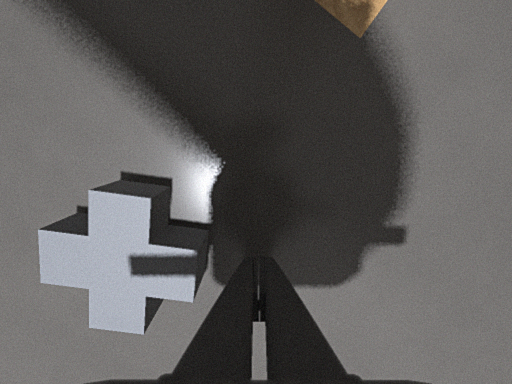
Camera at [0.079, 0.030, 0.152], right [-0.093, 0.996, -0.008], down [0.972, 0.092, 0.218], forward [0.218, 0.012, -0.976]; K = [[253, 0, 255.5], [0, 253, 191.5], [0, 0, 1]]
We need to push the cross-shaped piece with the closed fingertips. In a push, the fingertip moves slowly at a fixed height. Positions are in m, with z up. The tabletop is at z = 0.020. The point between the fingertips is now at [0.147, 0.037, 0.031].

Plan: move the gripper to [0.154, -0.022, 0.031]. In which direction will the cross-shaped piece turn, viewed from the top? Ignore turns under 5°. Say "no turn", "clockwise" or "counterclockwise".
clockwise

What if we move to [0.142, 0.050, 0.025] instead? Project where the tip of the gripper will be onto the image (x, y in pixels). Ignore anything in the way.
[282, 256]
